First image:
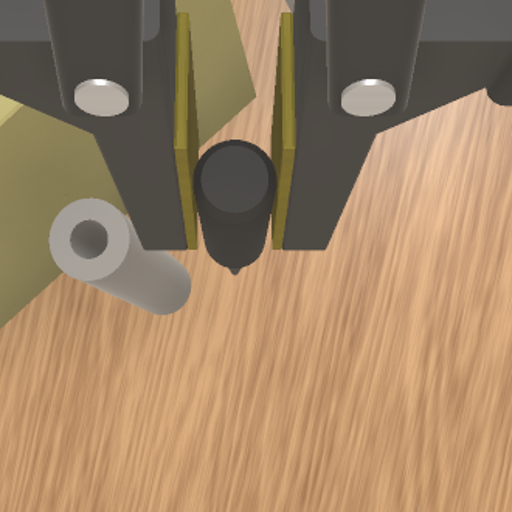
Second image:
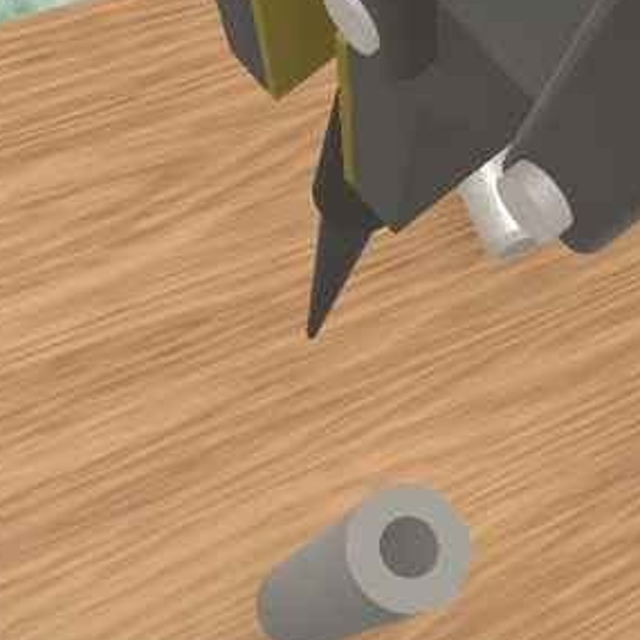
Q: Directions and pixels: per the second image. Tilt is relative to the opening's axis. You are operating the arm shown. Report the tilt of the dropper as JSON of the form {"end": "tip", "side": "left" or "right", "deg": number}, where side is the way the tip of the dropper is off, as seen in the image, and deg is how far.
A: {"end": "tip", "side": "right", "deg": 4.2}

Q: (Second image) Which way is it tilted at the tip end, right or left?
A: right

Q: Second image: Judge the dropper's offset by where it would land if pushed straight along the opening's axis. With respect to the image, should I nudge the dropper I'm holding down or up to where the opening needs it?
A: down

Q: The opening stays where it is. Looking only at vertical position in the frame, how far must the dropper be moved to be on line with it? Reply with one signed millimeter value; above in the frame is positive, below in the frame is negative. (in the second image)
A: -28.5 mm

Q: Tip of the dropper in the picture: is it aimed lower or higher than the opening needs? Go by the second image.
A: lower

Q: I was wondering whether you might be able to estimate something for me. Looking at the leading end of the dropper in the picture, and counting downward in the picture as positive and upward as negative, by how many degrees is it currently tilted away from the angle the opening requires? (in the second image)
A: +5.8°

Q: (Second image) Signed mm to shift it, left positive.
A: -13.8 mm

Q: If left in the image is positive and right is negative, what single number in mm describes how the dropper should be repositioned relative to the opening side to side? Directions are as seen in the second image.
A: -13.8 mm

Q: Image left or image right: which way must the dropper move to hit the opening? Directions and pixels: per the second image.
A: Image right
